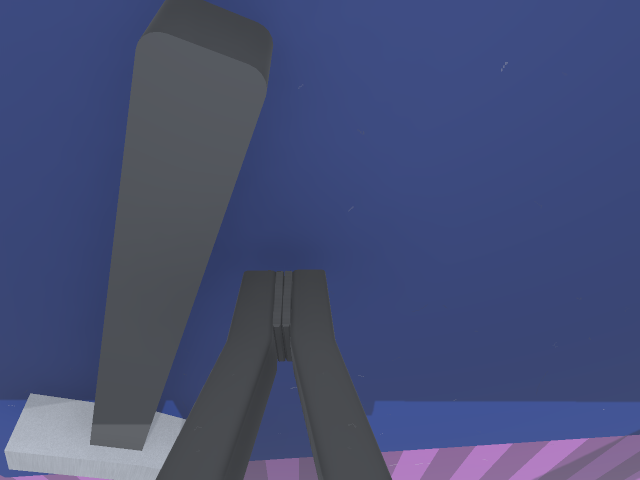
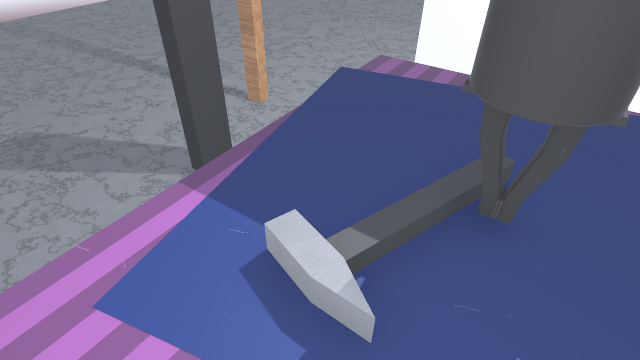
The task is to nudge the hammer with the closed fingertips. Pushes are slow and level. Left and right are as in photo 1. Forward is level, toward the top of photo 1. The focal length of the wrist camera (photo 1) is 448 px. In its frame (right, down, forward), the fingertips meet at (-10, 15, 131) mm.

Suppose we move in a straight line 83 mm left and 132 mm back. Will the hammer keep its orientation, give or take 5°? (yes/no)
no
